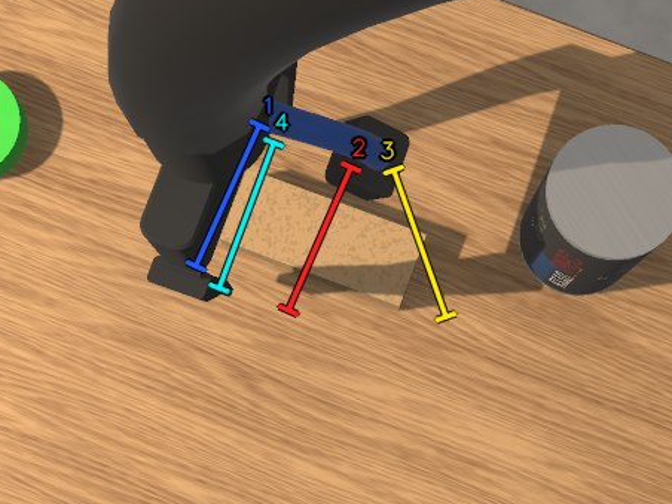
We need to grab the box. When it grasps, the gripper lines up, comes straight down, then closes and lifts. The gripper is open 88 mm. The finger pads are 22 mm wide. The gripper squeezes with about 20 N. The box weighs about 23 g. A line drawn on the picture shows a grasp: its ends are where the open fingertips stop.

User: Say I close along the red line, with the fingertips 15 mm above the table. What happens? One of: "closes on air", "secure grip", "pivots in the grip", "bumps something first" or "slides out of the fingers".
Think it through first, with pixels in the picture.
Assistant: Open fingertips: [288, 310] and [350, 167]
Way in: clear.
The fingers overlap it by 5 mm from their tips.
Width at the pads: 42 mm
Once gripped, the pads press on it head-on.
Weight: about 23 g
Center of mass: [323, 240], 2 mm horizontally from the middle of where it's gripped
The pads can hold that.
Answer: secure grip
